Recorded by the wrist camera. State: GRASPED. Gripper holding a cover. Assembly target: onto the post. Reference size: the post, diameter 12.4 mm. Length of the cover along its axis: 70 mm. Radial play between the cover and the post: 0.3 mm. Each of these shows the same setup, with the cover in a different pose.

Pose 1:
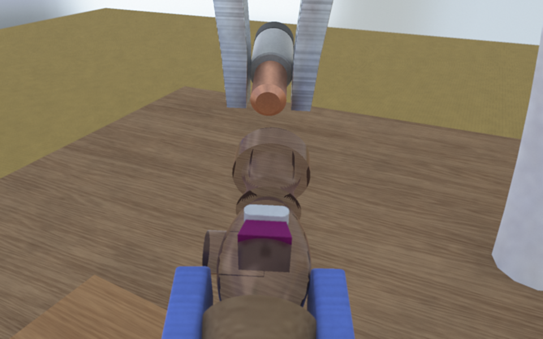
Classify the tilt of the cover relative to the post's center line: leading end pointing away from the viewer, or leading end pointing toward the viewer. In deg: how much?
0 degrees
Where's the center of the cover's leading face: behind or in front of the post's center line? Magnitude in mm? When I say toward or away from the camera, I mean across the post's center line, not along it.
Behind, 3.2 mm
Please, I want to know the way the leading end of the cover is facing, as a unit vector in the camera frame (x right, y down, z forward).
[0.04, -0.60, 0.80]

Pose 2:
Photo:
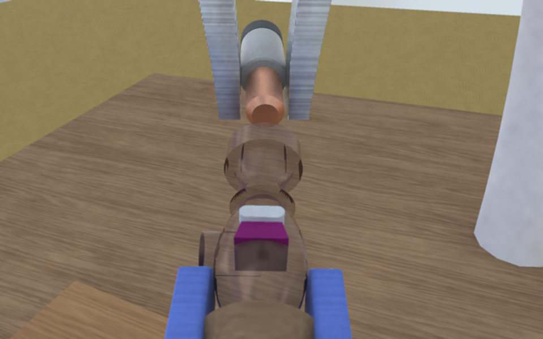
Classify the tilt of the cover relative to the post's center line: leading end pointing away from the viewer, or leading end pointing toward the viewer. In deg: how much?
0 degrees
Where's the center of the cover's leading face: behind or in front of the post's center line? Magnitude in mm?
Behind, 2.5 mm
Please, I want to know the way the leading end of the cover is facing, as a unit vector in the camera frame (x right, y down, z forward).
[0.00, -0.65, 0.76]

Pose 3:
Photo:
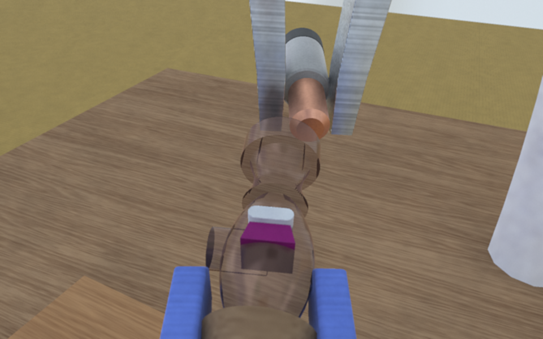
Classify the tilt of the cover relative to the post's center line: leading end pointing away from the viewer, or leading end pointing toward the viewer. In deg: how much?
Toward, 2 degrees
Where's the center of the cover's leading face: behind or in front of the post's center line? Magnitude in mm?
In front, 1.2 mm
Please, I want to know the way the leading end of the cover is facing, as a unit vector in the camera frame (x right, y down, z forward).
[0.10, -0.68, 0.72]

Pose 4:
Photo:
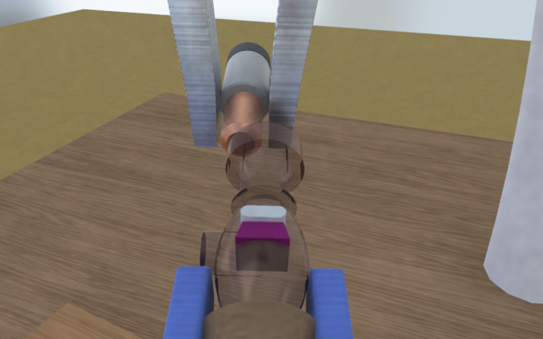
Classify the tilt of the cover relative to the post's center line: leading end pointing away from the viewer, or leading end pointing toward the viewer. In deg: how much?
Toward, 2 degrees
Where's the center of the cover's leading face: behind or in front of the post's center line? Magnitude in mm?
Behind, 1.1 mm
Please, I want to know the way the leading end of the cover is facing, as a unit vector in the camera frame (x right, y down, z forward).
[0.00, -0.64, 0.76]

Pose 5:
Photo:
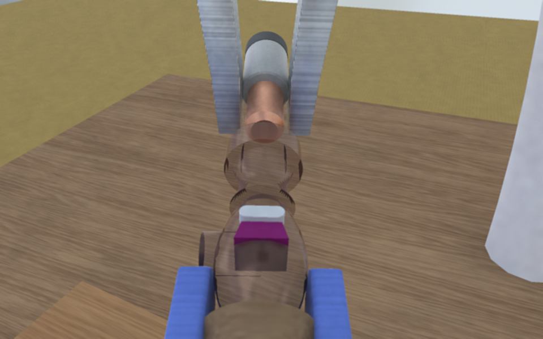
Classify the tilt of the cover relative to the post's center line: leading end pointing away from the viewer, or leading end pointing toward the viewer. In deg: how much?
0 degrees
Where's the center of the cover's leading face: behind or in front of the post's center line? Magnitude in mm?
0.0 mm
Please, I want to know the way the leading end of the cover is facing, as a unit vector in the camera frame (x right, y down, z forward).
[0.00, -0.65, 0.76]

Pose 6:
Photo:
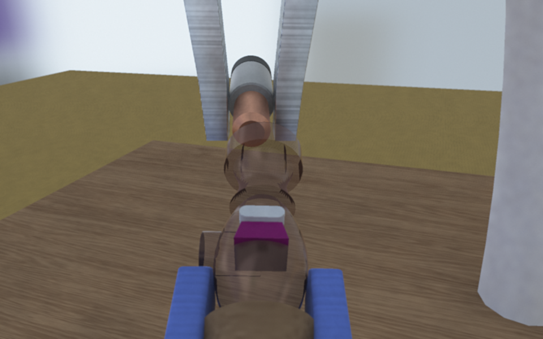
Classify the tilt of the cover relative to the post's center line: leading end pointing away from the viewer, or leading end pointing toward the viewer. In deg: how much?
Toward, 10 degrees
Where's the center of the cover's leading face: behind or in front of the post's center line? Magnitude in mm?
0.0 mm
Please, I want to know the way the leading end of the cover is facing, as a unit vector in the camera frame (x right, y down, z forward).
[0.00, -0.65, 0.76]

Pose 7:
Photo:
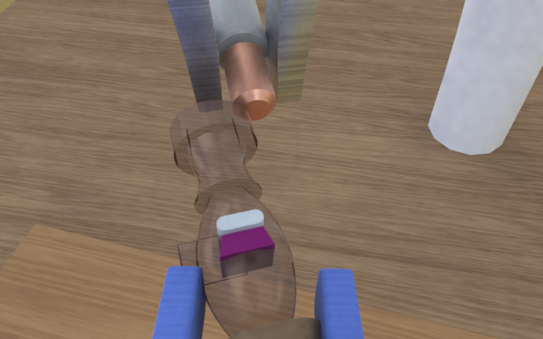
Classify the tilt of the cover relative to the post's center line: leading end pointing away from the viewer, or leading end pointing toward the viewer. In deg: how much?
Away, 1 degree
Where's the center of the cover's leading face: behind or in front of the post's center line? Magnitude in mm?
Behind, 0.9 mm
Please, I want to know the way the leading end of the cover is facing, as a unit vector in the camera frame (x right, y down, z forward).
[-0.27, -0.79, 0.55]

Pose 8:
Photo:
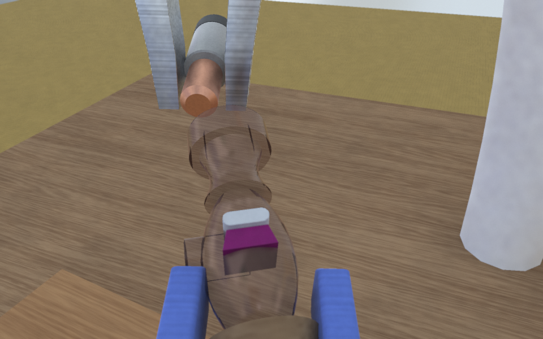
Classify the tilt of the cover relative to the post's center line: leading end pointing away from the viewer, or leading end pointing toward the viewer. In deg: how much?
Toward, 8 degrees
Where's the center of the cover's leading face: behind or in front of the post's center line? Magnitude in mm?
In front, 8.2 mm
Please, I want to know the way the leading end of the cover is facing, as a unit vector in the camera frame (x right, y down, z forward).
[-0.19, -0.76, 0.62]
